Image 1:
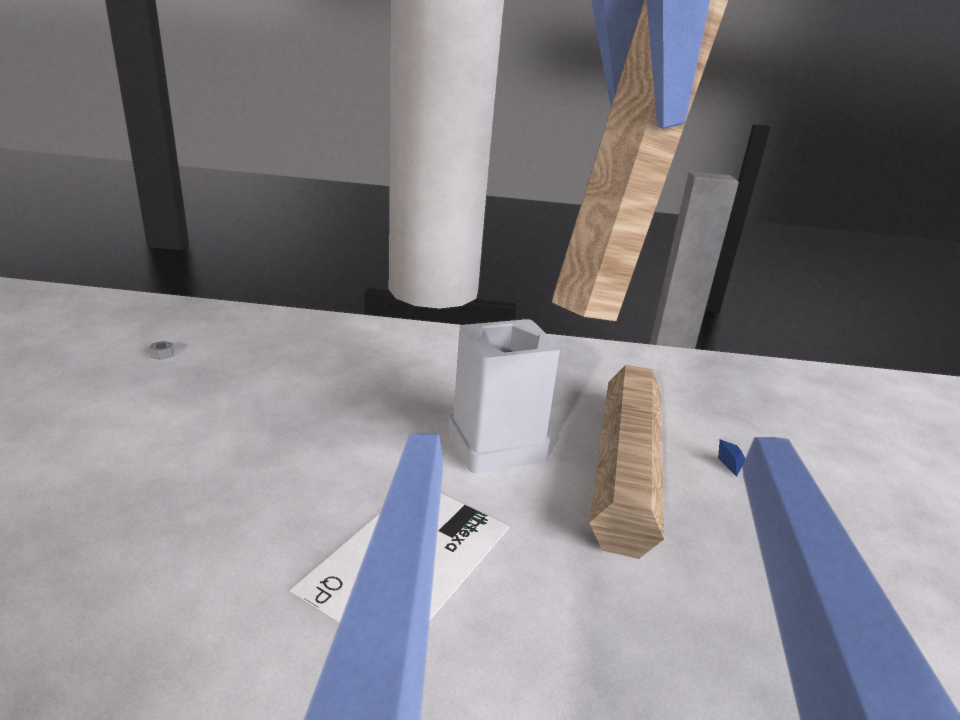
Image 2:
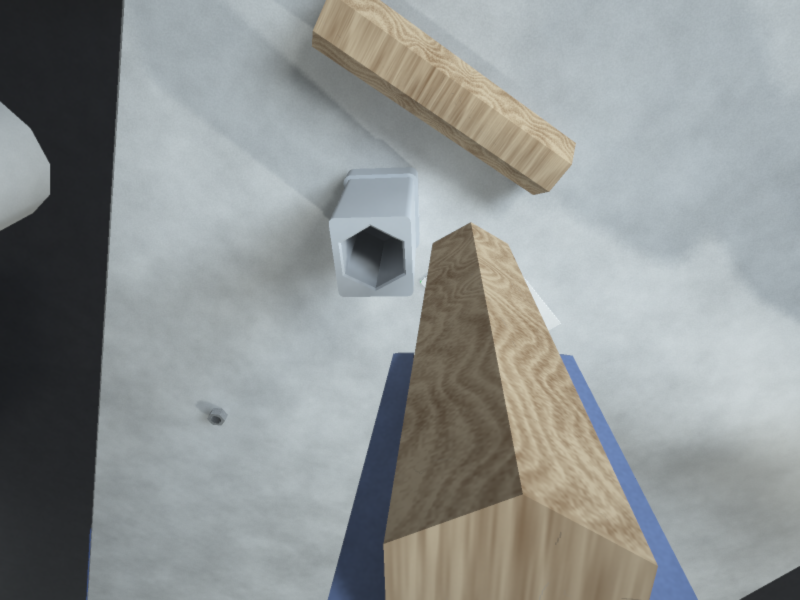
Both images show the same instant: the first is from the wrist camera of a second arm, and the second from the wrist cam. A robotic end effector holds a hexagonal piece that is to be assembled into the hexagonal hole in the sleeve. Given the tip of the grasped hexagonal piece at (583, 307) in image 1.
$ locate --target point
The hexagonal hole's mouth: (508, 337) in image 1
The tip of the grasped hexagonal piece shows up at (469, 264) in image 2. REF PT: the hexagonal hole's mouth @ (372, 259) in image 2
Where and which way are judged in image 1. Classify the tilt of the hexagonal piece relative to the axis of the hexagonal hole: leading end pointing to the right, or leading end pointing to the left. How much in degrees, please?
left, 9°

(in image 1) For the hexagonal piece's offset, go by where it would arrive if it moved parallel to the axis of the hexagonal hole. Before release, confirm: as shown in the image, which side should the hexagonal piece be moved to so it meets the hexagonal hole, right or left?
Left

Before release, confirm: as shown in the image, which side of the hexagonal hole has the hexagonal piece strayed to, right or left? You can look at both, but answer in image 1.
Right

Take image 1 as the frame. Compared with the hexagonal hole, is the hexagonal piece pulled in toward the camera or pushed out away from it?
Pulled in

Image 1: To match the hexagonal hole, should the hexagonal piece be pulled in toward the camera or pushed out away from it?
Pushed out

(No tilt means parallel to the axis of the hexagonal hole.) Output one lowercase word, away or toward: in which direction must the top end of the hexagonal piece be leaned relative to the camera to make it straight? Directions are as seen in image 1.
toward

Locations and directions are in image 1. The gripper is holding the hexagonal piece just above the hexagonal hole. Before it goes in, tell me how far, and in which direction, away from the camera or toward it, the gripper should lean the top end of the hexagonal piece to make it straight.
8 degrees, toward the camera
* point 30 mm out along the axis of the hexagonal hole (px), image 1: (514, 282)
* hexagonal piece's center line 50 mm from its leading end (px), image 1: (620, 194)
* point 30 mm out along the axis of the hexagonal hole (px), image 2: (365, 292)
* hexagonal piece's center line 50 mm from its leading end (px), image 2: (475, 314)
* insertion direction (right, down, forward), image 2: [0.05, -0.54, 0.84]
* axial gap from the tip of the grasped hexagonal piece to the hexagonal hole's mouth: 33.7 mm
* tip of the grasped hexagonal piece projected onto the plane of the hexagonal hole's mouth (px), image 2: (463, 228)
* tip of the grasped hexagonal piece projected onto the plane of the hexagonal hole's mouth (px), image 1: (572, 373)
